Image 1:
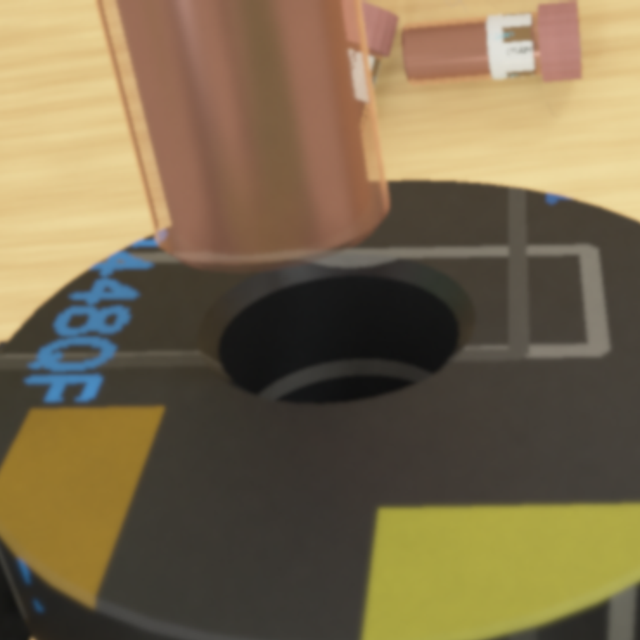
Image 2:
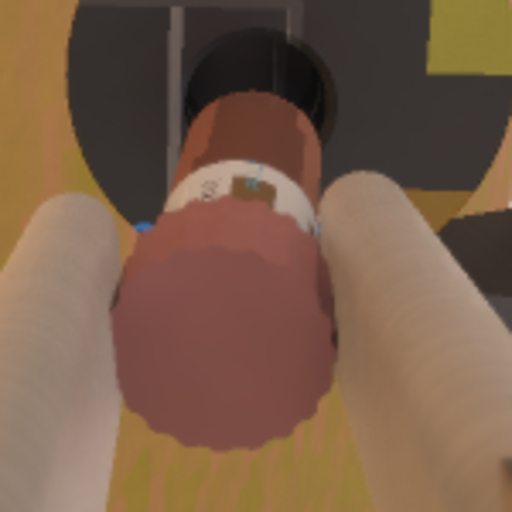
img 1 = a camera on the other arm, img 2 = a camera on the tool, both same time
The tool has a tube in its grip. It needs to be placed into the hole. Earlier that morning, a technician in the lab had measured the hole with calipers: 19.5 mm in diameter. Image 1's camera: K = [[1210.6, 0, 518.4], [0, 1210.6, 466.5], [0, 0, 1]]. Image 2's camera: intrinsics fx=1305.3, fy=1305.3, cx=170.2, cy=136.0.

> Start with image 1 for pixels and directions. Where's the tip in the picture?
(276, 229)
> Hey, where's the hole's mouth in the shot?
(337, 322)
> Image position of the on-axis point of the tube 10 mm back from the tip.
(250, 98)
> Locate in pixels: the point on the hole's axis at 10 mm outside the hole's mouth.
(322, 209)
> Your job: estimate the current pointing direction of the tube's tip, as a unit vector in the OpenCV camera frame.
[0.08, 0.84, 0.54]
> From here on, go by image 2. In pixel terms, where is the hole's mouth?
(256, 107)
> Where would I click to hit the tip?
(252, 152)
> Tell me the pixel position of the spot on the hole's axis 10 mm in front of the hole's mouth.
(260, 128)
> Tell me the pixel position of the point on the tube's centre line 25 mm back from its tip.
(239, 232)
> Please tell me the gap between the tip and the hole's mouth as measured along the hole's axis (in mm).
8.0
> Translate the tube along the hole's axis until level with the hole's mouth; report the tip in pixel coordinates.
(249, 134)
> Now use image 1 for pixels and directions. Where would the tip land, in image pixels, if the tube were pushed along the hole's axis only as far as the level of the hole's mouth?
(290, 318)
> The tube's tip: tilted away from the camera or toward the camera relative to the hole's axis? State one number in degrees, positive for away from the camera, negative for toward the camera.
-7
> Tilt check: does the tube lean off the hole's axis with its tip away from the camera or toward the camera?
toward
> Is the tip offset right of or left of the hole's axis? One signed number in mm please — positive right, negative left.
-3.7
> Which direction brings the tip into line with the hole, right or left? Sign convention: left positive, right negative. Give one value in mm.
-3.7
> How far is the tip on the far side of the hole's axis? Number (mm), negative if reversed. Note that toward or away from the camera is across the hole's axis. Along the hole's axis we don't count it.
1.5
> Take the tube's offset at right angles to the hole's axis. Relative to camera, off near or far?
Far
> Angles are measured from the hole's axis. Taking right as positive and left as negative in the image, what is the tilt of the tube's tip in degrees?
2°
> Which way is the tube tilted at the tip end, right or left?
Right
